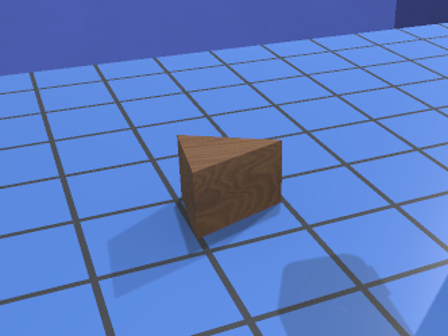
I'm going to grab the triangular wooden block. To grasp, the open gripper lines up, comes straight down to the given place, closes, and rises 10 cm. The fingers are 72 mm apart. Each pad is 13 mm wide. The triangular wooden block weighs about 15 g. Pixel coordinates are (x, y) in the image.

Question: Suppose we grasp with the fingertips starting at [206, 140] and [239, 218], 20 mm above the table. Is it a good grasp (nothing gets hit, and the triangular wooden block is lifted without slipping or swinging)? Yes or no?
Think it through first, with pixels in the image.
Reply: Way in: clear.
The fingers overlap it by 11 mm from their tips.
Width at the pads: 31 mm
Once gripped, the pads press on it about 25° from head-on.
Weight: about 15 g
Center of mass: [219, 180], 0 mm horizontally from the middle of where it's gripped
The pads can hold that.
Answer: Yes
